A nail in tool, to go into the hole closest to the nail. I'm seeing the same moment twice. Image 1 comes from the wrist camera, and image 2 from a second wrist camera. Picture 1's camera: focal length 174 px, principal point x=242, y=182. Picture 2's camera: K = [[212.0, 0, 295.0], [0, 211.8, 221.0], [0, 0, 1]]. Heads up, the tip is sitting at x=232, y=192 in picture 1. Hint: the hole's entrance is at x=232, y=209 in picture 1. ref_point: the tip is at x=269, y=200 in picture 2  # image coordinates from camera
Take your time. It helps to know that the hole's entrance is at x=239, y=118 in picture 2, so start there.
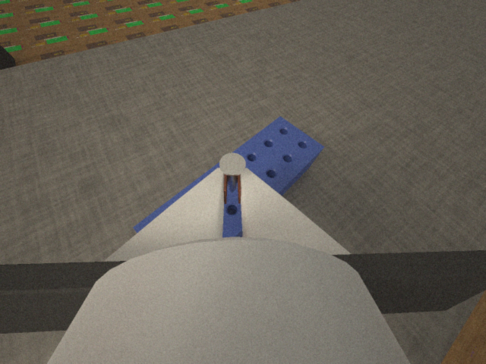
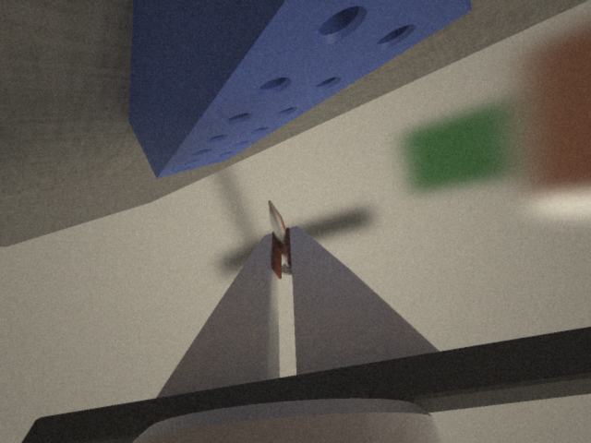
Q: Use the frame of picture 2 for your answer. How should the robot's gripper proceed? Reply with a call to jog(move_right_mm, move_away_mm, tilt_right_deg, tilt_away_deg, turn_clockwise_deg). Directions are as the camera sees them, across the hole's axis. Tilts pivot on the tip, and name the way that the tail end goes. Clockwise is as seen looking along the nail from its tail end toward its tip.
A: jog(0.0, 0.1, 0, 0, 0)
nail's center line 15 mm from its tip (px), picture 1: x=232, y=179
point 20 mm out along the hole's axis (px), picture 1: x=232, y=198
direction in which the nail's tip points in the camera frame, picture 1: [-0.06, 0.46, 0.89]
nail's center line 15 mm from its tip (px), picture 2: x=281, y=235
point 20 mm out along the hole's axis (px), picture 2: x=259, y=174
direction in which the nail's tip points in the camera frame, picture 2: [-0.31, -0.92, -0.25]
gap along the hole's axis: 30.2 mm
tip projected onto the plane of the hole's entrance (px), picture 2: x=239, y=118
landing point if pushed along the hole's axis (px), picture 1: x=232, y=209
